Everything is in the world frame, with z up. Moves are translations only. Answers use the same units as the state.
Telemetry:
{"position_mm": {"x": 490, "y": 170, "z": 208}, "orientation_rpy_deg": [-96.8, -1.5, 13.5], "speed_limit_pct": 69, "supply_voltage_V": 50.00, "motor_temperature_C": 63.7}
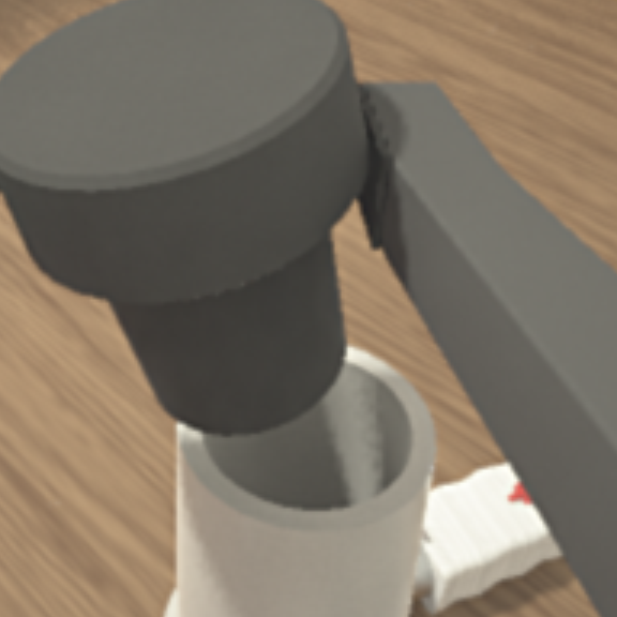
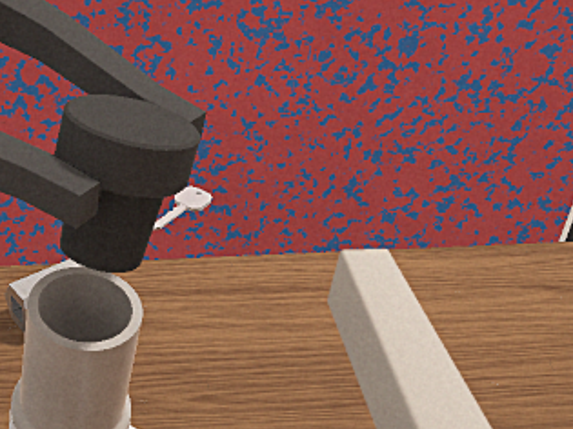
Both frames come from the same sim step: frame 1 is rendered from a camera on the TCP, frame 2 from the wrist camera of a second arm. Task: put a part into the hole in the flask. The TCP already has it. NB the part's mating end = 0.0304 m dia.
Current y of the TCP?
170 mm
